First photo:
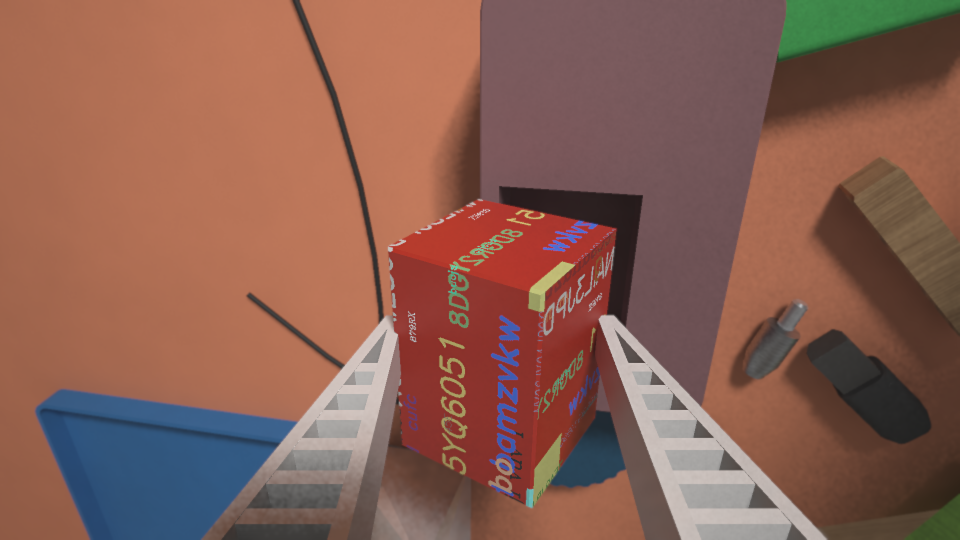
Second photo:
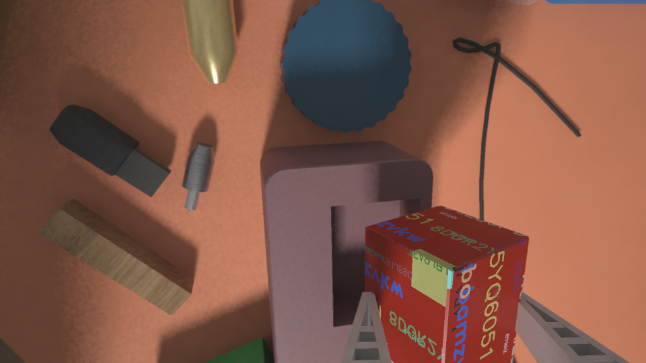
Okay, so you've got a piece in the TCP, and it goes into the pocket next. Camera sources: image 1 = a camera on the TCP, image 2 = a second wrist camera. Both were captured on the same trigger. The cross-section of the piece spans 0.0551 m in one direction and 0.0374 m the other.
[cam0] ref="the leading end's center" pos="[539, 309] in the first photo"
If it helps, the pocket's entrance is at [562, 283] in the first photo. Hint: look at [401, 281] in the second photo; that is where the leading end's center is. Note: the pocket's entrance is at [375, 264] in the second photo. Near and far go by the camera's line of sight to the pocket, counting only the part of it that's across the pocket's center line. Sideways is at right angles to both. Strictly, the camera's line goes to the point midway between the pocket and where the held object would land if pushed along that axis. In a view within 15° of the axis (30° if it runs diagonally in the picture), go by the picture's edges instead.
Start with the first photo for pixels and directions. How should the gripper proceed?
Swing the piece's rear end 21.2 degrees right, pivoting on its leading end. Move the piece 5 mm right and 1 mm toward the camera. Then slide it straight in.
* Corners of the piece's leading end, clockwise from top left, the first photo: [482, 201], [614, 229], [593, 413], [481, 370]
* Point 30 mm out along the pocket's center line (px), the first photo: [554, 339]
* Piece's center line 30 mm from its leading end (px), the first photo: [478, 365]
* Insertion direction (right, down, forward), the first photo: [0.19, -0.44, 0.88]
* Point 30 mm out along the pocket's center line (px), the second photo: [403, 303]
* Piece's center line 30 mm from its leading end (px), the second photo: [465, 320]
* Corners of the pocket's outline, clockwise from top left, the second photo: [330, 206], [420, 198], [415, 315], [333, 327]
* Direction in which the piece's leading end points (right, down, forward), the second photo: [-0.54, -0.23, 0.81]
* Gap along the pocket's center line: 16 mm
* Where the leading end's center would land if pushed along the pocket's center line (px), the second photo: [387, 262]
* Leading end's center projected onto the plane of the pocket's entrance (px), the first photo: [545, 282]

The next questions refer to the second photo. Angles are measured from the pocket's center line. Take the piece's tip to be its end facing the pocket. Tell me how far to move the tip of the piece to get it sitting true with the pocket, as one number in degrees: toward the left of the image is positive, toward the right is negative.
-17.4°

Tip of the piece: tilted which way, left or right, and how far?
17.4° to the left
